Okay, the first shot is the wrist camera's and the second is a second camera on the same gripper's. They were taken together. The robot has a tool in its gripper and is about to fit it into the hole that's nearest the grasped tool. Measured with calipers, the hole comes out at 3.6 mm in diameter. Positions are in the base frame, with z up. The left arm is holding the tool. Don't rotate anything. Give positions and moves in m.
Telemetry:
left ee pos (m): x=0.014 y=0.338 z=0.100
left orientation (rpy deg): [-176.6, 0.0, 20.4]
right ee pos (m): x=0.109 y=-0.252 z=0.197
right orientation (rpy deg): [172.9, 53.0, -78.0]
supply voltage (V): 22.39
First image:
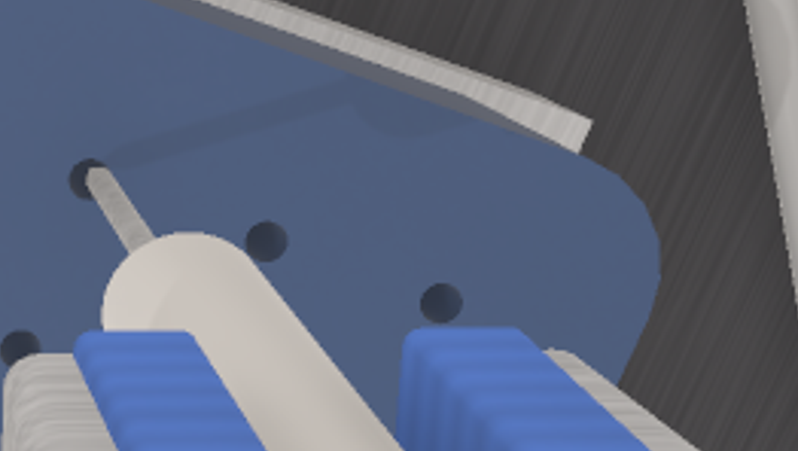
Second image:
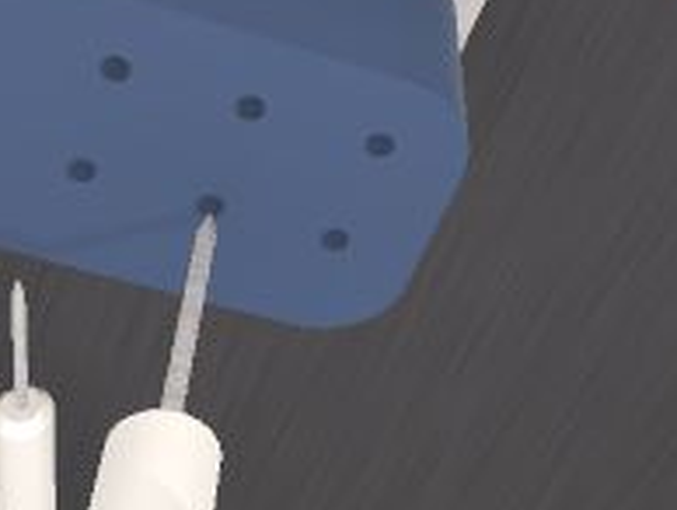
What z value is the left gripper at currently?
0.100 m
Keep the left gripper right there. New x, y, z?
x=0.014 y=0.338 z=0.100
